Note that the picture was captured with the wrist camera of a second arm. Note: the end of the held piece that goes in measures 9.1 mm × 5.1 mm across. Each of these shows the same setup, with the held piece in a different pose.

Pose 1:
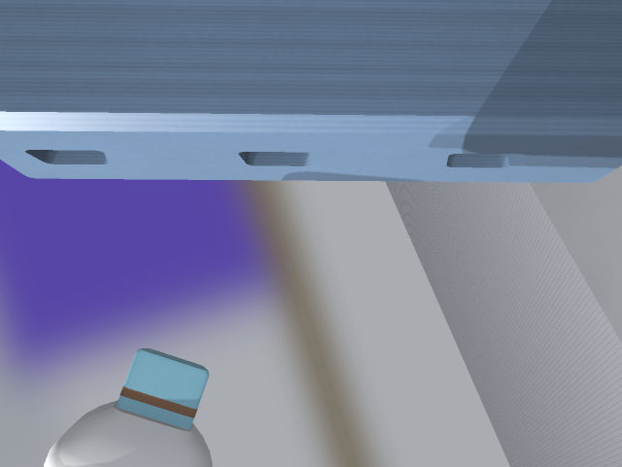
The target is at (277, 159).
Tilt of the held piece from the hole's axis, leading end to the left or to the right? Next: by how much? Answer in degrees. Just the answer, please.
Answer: 18° right
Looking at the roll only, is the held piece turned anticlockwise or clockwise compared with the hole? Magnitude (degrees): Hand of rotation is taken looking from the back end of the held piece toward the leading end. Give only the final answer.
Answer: 10° clockwise
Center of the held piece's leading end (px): (175, 358)
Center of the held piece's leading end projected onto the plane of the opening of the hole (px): (183, 160)

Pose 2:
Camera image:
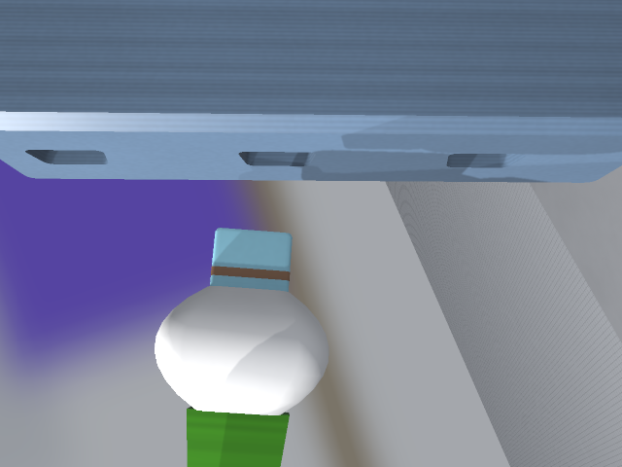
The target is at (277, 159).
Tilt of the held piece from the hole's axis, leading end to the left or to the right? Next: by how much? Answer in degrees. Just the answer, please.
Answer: 4° right
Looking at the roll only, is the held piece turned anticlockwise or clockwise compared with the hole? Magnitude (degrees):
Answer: 2° clockwise
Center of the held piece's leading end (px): (254, 234)
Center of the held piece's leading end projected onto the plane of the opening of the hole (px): (256, 150)

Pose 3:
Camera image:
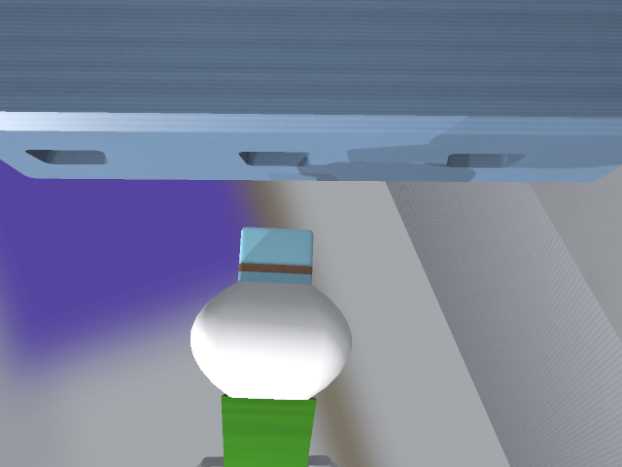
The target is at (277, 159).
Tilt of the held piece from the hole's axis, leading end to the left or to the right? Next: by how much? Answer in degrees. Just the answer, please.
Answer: 2° right
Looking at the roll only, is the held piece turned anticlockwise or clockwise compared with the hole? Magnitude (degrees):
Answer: 2° clockwise
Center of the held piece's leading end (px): (277, 232)
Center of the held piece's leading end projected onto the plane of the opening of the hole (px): (278, 162)

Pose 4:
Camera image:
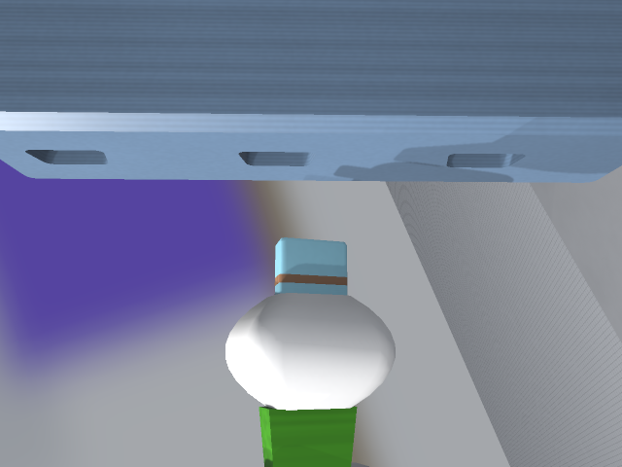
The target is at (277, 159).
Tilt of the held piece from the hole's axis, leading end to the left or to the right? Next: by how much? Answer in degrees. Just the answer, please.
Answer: 0°
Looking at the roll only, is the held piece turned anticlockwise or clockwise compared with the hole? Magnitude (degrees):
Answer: 20° clockwise
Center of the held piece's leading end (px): (308, 242)
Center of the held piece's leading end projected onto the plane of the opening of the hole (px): (308, 164)

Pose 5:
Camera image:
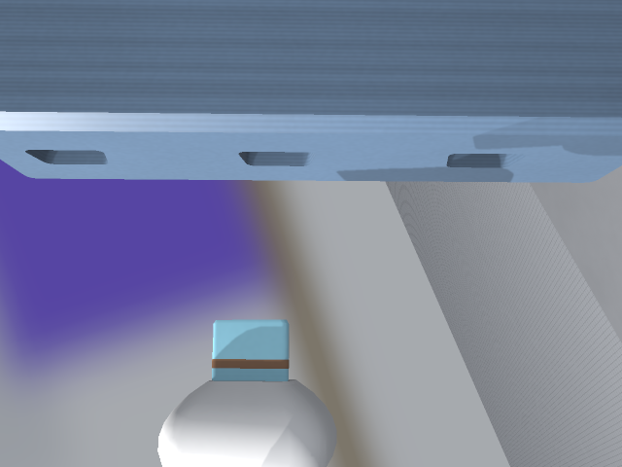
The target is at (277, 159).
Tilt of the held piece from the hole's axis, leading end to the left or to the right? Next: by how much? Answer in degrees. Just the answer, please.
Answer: 0°
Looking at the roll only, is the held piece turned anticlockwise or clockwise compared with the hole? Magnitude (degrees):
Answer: 10° anticlockwise
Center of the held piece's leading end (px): (254, 320)
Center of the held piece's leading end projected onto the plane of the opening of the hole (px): (258, 157)

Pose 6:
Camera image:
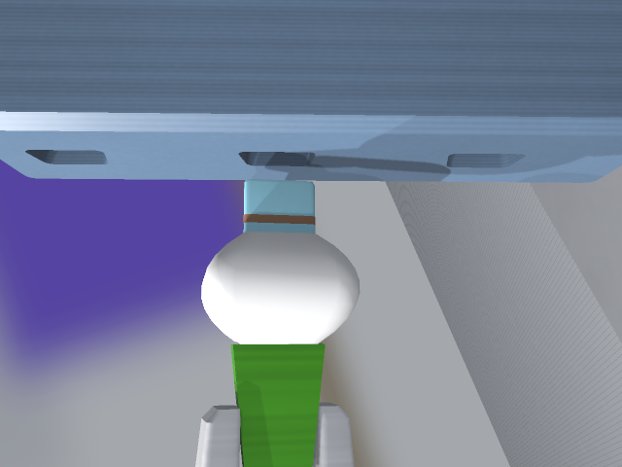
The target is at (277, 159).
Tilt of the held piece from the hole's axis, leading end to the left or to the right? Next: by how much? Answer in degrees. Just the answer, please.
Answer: 1° left
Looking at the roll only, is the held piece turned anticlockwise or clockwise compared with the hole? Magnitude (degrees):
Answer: 10° clockwise
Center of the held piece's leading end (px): (277, 184)
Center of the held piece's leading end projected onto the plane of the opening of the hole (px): (278, 162)

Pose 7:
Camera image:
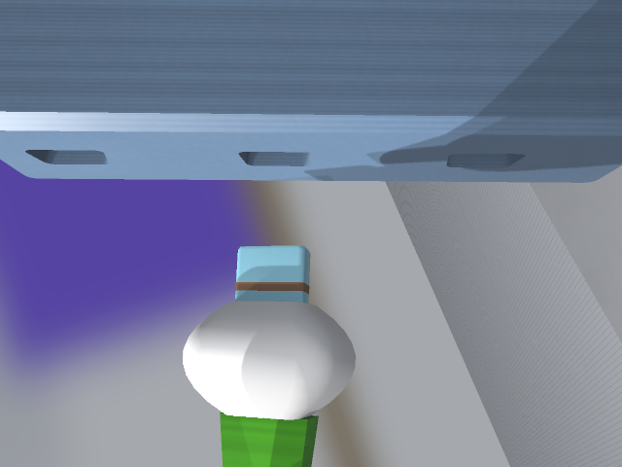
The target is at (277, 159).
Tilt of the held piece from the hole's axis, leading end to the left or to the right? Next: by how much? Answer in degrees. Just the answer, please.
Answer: 2° right
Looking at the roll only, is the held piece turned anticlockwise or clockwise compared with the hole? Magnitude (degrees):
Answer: 20° anticlockwise
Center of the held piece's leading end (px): (277, 248)
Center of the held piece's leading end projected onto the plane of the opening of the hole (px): (278, 163)

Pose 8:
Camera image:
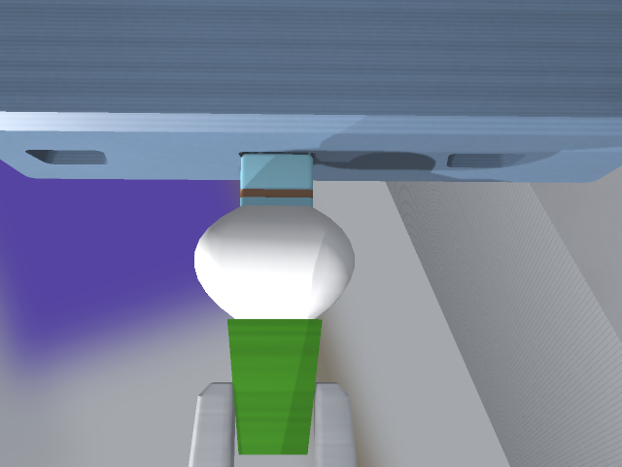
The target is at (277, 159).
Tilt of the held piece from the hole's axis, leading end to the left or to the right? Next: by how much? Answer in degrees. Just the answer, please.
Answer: 0°
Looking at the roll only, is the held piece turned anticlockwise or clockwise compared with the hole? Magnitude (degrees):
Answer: 0°
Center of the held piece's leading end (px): (277, 160)
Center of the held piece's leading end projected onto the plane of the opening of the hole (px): (277, 159)
